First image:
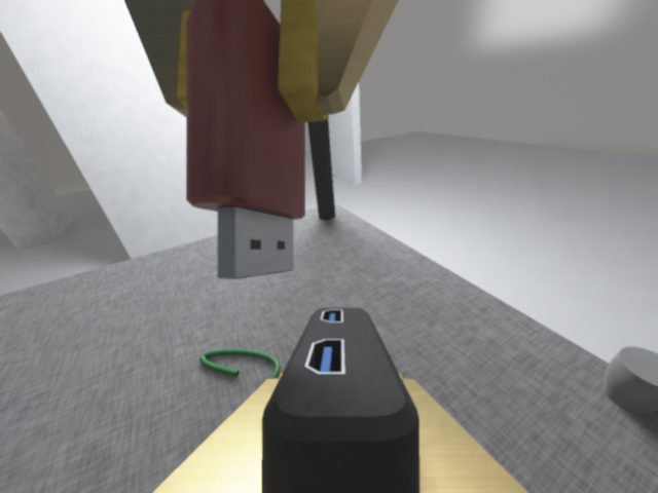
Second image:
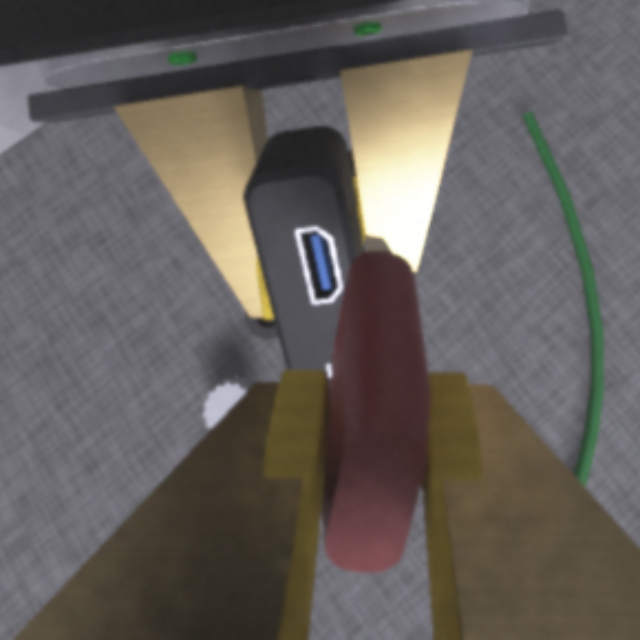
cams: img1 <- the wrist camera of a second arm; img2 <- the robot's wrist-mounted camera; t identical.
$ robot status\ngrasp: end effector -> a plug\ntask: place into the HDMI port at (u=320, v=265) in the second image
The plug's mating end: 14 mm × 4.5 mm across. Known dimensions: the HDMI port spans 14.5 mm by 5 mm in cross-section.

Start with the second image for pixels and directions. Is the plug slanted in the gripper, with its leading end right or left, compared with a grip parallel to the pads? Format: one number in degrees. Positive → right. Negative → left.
-1
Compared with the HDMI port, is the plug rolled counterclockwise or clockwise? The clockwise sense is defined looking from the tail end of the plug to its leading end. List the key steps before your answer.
Across its leading end, its midline runs from (357, 274) to (387, 278)
Matched to the HDMI port, that would run from (357, 278) to (387, 274)
So it's rolled about 19° clockwise
Answer: clockwise
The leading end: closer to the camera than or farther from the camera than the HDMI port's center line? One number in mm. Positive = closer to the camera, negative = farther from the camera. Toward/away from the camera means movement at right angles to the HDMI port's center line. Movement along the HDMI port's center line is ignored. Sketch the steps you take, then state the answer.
The second image: leading end at (372, 276), HDMI port at (320, 265)
The first image: leading end at (256, 274), HDMI port at (326, 353)
Let g be the gap along the axis, d the offset away from the second image's camera, and s the offset to the right in the second image
s ≈ 8.6 mm
In the second image it looks 0.7 mm out along the axis: 0.55 g + 0.83 d - 0.06 s = 0.7
In the first image it looks 11.1 mm out along the axis: 0.94 g + 0.32 d + 0.1 s = 11.1
Solving: g = 13.4 mm, d = -7.4 mm
Answer: +7.4
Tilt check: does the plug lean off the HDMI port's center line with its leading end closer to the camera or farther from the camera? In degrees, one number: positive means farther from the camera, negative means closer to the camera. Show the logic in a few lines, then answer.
If it were straight, the plug would be seen about 34° from end-on
It's seen about 33° from end-on
Its tail end leans 34 - 33 = 1° closer to the camera, so its leading end points farther from the camera
Answer: +1
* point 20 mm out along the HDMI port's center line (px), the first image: (326, 233)
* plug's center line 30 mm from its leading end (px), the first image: (256, 72)
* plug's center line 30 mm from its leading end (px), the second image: (374, 443)
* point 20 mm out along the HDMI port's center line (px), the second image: (309, 344)
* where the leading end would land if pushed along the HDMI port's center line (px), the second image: (371, 230)
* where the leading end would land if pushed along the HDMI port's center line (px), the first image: (255, 367)
